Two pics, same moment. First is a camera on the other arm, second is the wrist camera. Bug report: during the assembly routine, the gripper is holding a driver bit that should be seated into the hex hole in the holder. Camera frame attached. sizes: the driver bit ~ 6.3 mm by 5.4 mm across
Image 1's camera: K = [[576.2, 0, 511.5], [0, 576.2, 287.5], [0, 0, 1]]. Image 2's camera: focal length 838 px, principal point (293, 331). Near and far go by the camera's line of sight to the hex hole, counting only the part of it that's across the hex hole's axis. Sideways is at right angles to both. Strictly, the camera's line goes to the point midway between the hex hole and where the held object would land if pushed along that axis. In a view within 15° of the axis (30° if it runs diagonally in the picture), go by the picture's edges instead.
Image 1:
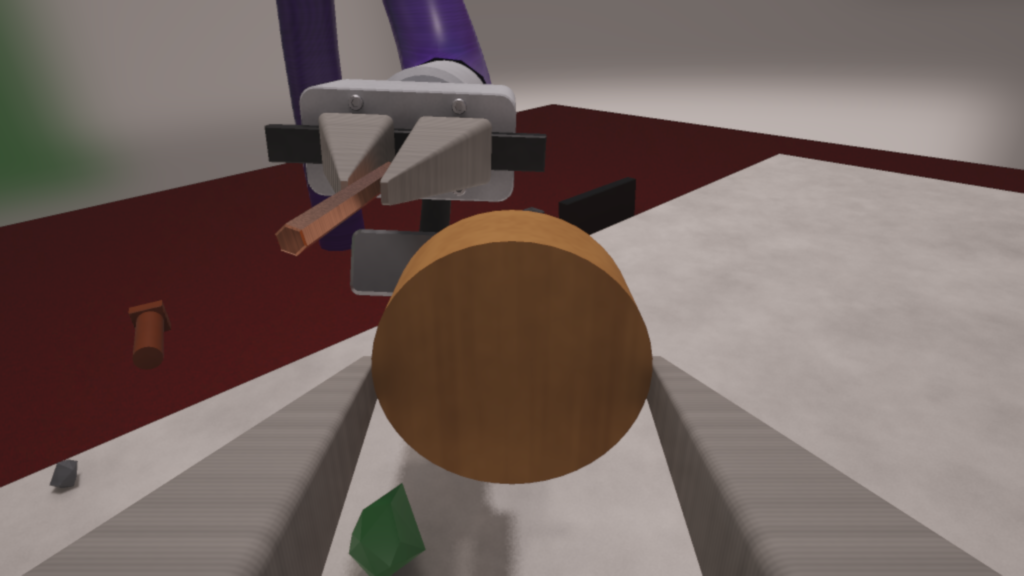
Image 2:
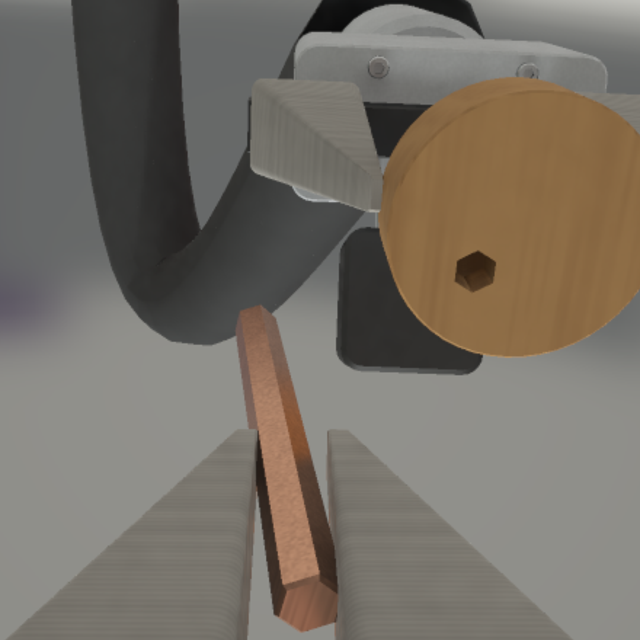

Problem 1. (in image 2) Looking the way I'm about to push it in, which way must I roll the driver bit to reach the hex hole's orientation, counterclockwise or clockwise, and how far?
Counterclockwise, 11.6°.
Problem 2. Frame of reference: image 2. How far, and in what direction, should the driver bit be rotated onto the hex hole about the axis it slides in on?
11.6 degrees counterclockwise
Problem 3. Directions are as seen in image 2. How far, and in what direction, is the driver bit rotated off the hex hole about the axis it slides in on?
11.6 degrees clockwise
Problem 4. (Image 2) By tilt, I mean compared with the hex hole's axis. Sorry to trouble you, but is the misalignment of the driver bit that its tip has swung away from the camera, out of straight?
No
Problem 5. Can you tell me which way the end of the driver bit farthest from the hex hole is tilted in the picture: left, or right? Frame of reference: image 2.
Right
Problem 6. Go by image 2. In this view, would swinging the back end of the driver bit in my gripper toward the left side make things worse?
No
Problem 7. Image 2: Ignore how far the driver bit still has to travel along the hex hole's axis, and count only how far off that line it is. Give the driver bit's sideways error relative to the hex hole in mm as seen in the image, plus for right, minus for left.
-34.0 mm
